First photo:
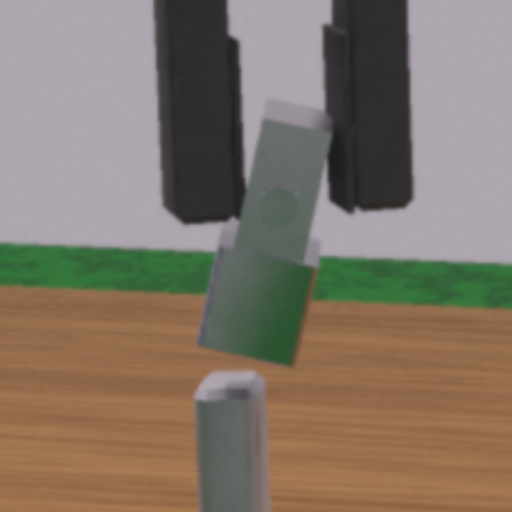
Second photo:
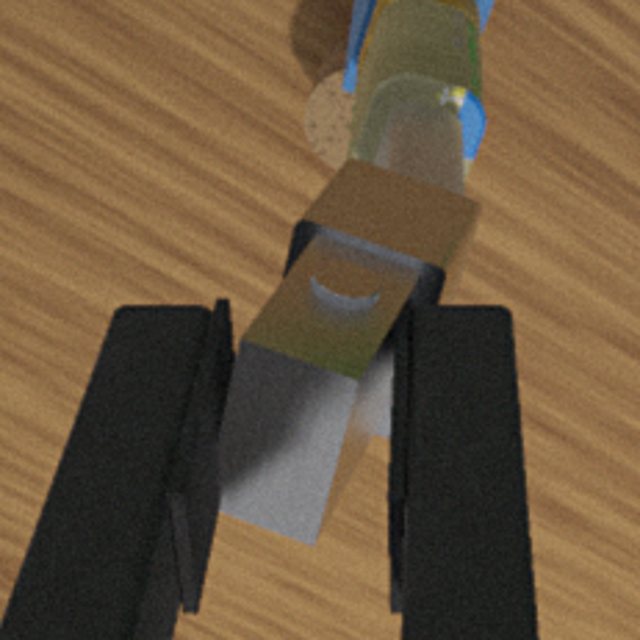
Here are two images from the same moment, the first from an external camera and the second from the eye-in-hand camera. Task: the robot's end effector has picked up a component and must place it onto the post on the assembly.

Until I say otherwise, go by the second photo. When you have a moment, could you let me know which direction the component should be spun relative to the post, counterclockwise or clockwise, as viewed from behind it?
Clockwise

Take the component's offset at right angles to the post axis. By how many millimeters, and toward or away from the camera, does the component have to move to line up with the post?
7.7 mm away from the camera.

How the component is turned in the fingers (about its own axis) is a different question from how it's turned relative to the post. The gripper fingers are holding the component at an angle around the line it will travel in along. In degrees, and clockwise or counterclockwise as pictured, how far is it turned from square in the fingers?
14.6 degrees, clockwise

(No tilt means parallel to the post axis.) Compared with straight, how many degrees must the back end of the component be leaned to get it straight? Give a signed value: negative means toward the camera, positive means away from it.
+4.2°

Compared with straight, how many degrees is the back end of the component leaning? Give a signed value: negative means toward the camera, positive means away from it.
-4.2°

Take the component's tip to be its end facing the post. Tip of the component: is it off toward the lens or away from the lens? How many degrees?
Away from the lens, 4.2°

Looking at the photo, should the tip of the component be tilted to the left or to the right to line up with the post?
To the left.

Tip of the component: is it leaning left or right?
Right.

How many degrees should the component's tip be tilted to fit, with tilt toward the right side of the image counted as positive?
-14.1°

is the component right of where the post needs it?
no

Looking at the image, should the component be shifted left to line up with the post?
No

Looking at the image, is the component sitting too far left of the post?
Yes
